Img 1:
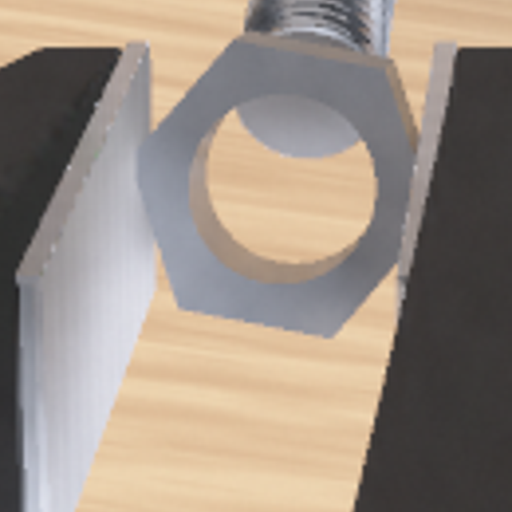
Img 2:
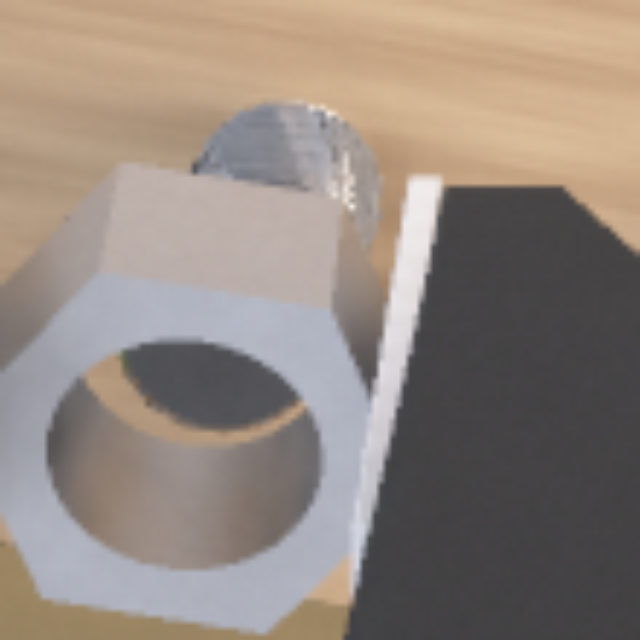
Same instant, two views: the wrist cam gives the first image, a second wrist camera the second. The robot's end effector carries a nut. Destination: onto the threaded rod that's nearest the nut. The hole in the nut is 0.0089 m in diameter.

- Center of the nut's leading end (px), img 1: (296, 172)
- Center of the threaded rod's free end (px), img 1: (306, 95)
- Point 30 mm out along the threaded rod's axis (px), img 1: (248, 426)
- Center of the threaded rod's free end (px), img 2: (223, 324)
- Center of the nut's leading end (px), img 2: (203, 335)
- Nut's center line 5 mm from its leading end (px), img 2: (189, 423)
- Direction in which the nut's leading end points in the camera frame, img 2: [0.00, -0.39, 0.92]
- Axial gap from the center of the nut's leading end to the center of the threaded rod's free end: 6 mm
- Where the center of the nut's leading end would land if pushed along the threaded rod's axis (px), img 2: (223, 296)
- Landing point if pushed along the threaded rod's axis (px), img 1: (306, 112)
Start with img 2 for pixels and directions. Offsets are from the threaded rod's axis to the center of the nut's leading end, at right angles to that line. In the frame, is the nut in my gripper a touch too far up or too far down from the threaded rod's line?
up
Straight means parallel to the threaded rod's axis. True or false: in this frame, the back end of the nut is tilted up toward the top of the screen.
False
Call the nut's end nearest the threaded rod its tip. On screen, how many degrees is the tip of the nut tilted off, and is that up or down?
22°, up
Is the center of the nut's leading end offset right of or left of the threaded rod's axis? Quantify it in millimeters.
0 mm
